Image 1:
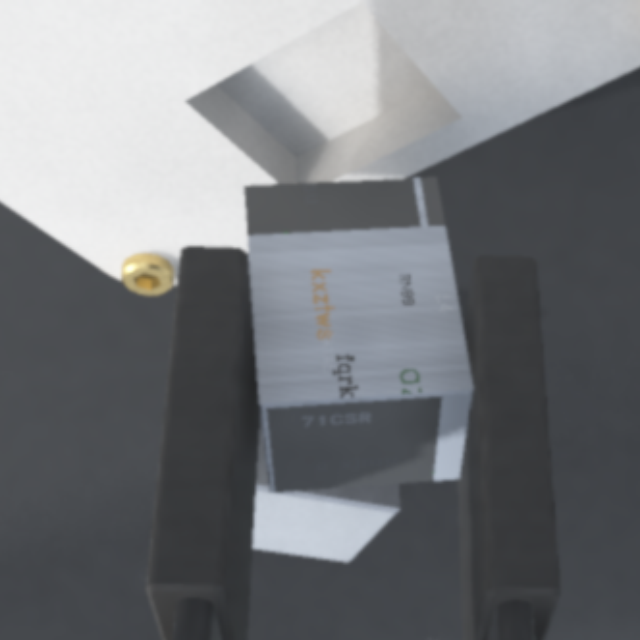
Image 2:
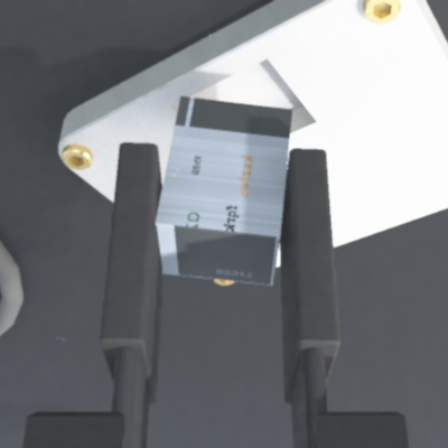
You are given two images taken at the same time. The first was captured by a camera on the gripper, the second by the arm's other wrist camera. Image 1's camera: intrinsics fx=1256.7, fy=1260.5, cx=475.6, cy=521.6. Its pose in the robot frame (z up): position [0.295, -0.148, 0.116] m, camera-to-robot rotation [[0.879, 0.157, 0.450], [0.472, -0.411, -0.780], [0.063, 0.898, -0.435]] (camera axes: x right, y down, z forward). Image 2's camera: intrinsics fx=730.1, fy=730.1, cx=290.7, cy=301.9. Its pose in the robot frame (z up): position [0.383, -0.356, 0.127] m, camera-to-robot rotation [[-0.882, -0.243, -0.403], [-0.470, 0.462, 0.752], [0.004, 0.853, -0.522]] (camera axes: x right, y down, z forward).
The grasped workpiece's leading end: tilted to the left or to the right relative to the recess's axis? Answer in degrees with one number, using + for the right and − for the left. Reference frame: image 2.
4
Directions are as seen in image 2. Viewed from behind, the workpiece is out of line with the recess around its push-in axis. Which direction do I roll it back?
Counterclockwise
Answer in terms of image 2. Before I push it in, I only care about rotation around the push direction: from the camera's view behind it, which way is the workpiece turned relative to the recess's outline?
Clockwise
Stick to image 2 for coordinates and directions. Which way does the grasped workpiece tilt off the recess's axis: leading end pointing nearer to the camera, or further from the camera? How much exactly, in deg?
4 degrees nearer
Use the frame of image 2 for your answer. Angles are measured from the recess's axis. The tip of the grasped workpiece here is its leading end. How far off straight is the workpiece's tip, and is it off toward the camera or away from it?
4°, toward the camera
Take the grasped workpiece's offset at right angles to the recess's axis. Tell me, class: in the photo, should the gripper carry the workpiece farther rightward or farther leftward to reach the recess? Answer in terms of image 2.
It should carry it farther rightward.
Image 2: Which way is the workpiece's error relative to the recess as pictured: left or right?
Left
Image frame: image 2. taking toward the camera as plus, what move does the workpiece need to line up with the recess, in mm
-7 mm
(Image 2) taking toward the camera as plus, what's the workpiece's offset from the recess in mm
+7 mm
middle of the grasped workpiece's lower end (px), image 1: (341, 232)
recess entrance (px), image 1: (325, 109)
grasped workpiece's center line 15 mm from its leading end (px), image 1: (353, 334)
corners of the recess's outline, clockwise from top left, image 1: (184, 101), (361, 1), (462, 117), (296, 199)
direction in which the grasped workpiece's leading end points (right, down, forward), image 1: [-0.14, -0.87, 0.48]
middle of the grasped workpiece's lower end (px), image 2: (236, 131)
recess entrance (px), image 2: (244, 114)
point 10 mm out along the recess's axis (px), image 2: (243, 148)
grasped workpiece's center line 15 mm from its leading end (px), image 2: (227, 191)
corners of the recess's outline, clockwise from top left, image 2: (170, 106), (267, 58), (317, 122), (225, 162)
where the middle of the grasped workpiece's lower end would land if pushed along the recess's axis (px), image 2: (238, 89)
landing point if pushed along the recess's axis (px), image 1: (340, 152)
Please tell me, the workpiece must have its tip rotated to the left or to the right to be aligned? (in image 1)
To the right.
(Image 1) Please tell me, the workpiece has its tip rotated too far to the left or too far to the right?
Too far to the left.
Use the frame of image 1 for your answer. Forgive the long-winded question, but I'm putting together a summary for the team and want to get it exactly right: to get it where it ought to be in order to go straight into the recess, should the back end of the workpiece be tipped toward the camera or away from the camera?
Away
